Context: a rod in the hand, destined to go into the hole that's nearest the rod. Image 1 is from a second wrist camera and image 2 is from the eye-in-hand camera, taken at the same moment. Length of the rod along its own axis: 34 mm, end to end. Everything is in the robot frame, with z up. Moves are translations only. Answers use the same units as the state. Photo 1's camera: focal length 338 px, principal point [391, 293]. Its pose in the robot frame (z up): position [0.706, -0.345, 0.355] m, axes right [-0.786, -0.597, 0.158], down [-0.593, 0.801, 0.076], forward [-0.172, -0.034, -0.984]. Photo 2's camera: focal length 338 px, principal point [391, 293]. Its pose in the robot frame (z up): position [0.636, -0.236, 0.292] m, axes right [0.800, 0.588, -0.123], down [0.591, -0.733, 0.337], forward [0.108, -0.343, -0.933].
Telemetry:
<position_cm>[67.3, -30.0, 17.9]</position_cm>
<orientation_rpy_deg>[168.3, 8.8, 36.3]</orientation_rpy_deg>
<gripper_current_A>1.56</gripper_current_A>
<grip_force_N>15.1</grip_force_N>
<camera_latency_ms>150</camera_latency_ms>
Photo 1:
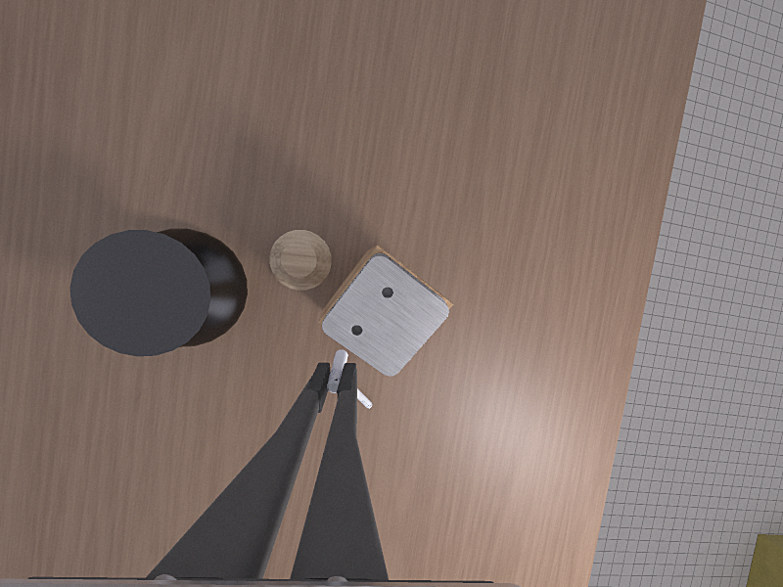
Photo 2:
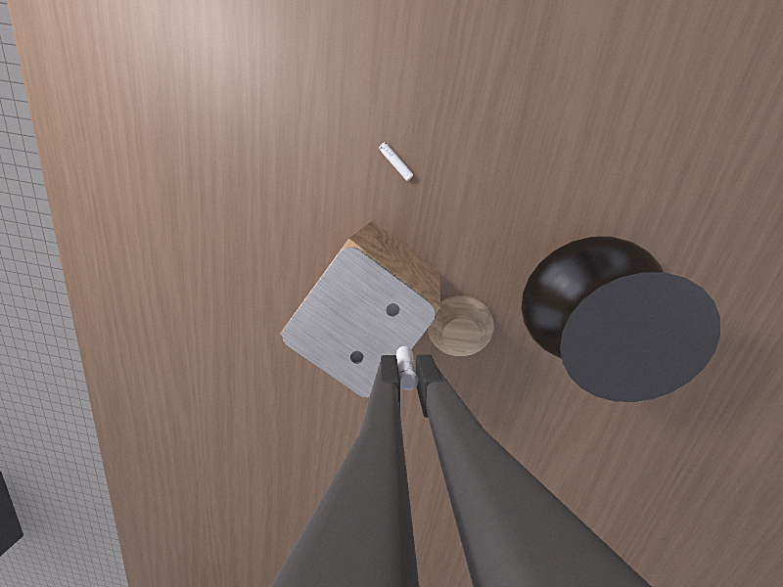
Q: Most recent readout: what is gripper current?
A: 1.56 A
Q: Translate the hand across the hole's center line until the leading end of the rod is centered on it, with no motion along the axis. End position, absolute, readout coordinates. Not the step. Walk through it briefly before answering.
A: Now at [67.3, -30.0, 17.9]
Move by [-0.8, 0.5, -0.1]
x: 67.3 - 0.8 = 66.5
y: -30.0 + 0.5 = -29.5
z: 17.9 - 0.1 = 17.8
Final answer: [66.5, -29.5, 17.8]
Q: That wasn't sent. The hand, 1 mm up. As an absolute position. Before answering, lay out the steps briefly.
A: Now at [67.3, -30.0, 17.9]
Move by [0.0, 0.0, 0.1]
x: 67.3 + 0.0 = 67.3
y: -30.0 + 0.0 = -30.0
z: 17.9 + 0.1 = 18.0
Final answer: [67.3, -30.0, 18.0]
